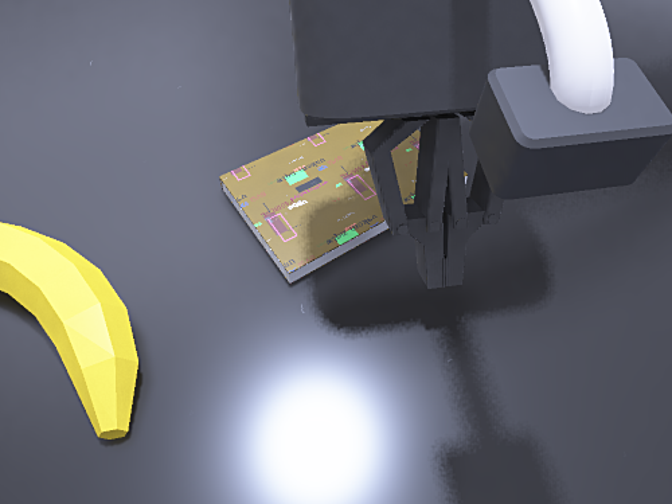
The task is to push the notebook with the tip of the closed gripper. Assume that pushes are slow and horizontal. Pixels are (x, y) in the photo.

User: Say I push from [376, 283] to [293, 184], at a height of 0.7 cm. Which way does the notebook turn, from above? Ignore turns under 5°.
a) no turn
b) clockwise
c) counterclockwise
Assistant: b
